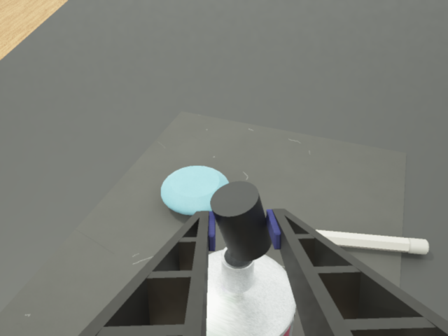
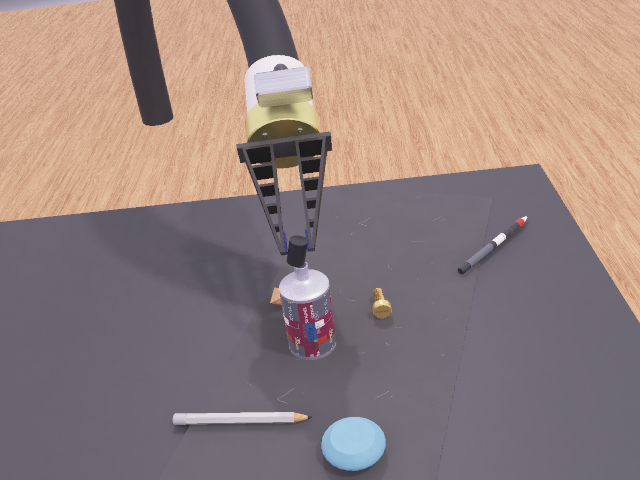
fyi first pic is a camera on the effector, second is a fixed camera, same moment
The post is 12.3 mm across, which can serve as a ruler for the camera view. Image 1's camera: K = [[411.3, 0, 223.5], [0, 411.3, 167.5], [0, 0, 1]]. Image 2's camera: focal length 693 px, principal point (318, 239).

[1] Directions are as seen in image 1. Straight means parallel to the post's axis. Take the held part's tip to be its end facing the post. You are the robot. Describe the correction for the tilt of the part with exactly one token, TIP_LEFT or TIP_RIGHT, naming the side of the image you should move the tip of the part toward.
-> TIP_LEFT
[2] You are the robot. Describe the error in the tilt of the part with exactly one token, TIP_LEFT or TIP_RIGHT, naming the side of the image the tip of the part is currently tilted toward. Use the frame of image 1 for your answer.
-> TIP_RIGHT
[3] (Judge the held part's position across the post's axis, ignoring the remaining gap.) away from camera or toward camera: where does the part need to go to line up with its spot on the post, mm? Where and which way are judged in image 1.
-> toward camera, 1.7 mm
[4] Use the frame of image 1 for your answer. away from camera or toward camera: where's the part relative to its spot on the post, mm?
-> away from camera, 1.7 mm
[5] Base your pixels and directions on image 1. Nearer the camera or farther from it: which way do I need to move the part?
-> Nearer the camera.
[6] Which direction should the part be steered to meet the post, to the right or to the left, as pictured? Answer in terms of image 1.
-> It should be steered to the left.
